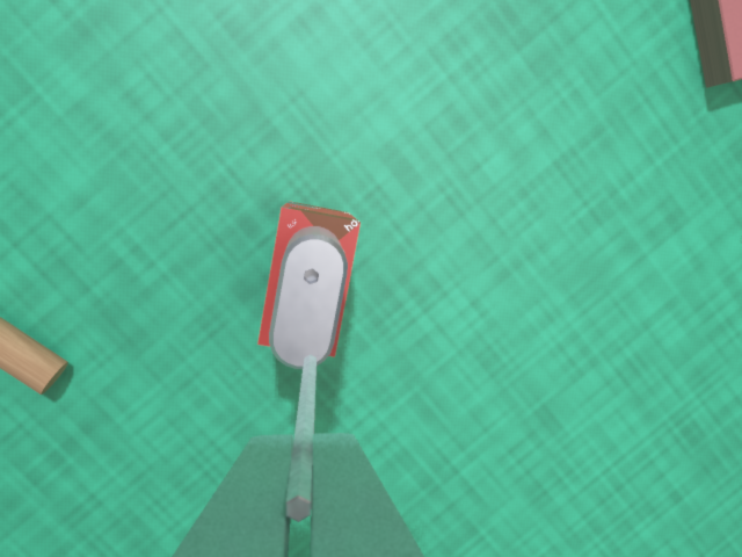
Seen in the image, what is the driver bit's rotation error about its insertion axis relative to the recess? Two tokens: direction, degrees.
anticlockwise 11
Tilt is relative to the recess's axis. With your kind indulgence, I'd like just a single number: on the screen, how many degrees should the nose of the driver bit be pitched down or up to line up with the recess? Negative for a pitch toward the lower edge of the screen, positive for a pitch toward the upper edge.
+3°
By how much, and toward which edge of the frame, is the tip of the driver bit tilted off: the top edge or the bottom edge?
3° toward the bottom edge
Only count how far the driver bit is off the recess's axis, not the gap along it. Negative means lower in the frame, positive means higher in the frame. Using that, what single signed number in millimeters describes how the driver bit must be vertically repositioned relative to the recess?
+17.8 mm
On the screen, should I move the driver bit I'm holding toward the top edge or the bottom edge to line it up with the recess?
top
